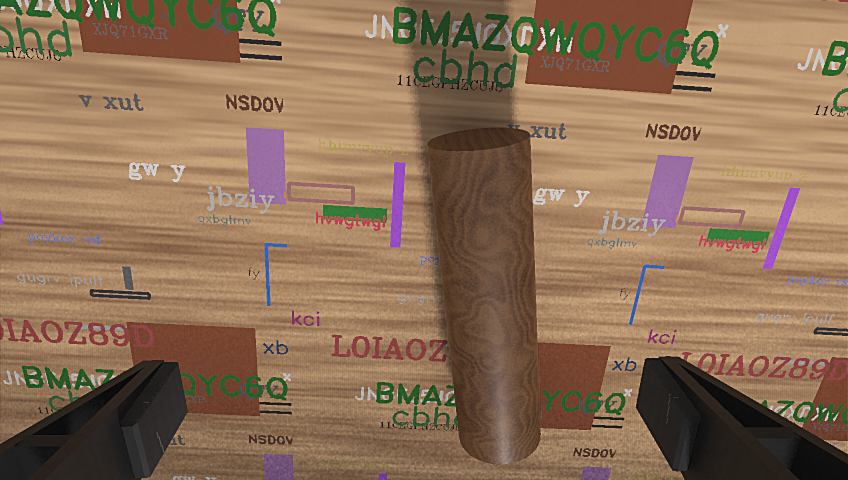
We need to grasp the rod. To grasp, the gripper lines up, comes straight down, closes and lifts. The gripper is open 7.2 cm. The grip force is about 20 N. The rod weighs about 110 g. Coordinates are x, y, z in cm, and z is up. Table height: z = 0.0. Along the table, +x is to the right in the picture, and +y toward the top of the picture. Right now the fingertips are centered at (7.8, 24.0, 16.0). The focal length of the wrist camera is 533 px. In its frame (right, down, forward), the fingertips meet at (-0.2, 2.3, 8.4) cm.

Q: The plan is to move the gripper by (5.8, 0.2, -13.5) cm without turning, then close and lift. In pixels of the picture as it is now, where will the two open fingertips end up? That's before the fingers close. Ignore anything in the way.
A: (468, 162) and (650, 162)

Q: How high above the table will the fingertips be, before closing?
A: 2.5 cm

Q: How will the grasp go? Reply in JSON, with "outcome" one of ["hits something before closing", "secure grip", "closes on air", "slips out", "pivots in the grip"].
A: {"outcome": "hits something before closing"}

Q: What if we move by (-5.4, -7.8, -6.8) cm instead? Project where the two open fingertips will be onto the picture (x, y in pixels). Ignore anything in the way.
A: (142, 451) and (361, 449)

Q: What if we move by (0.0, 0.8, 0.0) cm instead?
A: (176, 345) and (646, 341)
